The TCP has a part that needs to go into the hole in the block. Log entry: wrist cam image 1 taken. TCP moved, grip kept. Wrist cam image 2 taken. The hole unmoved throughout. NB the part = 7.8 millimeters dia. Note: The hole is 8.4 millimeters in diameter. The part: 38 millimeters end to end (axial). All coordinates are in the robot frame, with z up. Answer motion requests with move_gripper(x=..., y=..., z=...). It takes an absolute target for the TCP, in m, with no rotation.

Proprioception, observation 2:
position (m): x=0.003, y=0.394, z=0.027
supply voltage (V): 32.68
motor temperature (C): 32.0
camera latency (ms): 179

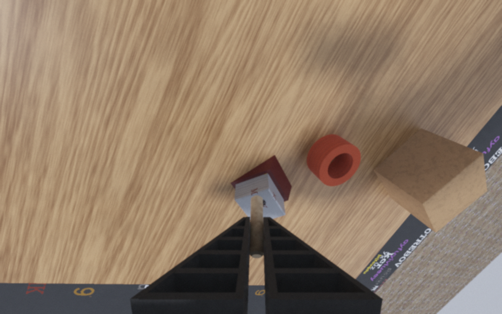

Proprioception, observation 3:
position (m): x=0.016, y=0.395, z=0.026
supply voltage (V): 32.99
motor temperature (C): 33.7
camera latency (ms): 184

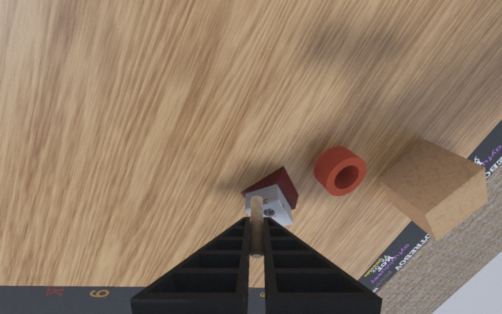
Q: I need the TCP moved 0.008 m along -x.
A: move_gripper(x=0.008, y=0.395, z=0.026)
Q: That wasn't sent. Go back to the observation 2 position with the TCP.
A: move_gripper(x=0.003, y=0.394, z=0.027)
